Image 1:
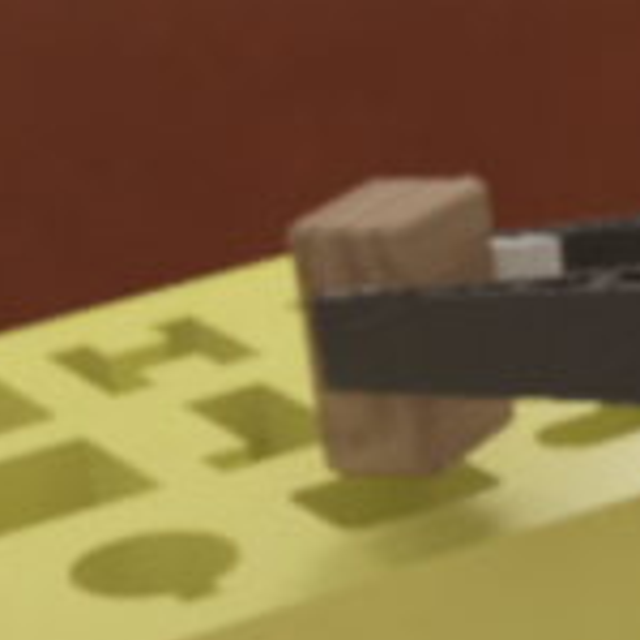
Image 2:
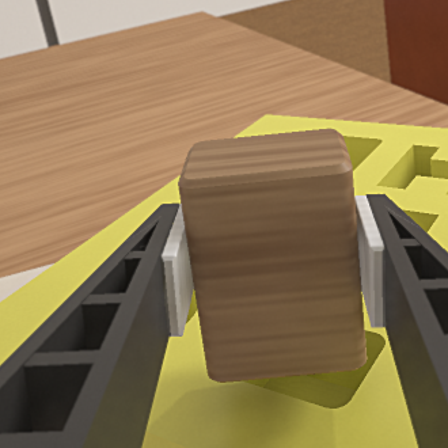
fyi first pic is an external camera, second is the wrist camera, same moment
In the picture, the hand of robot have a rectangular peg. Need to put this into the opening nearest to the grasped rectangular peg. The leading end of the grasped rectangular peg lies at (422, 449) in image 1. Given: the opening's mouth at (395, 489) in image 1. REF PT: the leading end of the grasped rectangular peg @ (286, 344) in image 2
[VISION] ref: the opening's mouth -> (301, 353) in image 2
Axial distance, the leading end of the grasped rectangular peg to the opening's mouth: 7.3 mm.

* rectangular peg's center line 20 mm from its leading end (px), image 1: (401, 309)
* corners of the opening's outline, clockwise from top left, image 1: (279, 495), (440, 446), (511, 483), (347, 534)
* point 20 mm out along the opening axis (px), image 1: (379, 354)
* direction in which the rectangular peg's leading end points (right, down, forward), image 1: [0.13, 0.90, 0.42]
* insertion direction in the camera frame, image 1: [0.09, 0.87, 0.48]
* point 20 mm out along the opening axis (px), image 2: (285, 258)
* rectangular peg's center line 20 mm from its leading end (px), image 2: (274, 237)
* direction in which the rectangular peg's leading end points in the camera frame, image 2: [0.10, 0.95, 0.30]
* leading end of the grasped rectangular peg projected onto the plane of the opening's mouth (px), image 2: (292, 378)
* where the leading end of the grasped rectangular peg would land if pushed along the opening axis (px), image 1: (427, 498)

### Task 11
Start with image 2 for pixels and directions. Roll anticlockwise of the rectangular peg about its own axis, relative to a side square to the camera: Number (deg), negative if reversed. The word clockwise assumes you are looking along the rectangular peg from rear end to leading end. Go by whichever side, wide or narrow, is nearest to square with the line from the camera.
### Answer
-3

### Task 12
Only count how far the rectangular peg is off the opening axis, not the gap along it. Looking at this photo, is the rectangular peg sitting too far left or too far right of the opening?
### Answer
It's sitting too far left.

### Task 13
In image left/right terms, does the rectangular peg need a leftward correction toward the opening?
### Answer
No

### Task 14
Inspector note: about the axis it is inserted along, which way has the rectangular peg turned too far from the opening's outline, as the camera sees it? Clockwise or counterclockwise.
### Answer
counterclockwise

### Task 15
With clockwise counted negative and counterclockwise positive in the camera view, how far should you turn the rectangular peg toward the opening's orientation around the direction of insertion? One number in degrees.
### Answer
-32°

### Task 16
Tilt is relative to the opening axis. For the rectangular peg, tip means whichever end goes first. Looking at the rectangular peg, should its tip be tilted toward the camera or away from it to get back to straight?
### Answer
away

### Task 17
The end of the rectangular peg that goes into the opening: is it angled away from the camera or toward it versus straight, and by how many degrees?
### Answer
Toward the camera, 3°

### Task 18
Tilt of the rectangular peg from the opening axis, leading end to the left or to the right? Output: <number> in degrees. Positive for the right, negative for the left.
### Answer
-3

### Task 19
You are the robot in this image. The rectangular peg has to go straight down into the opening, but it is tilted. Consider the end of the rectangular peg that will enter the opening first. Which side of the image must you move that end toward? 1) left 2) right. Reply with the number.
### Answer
2

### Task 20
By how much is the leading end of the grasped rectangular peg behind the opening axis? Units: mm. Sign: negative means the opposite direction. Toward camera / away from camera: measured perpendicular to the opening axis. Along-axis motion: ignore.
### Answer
-6

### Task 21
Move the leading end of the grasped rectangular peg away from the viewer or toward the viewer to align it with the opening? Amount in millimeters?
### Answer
6 mm away
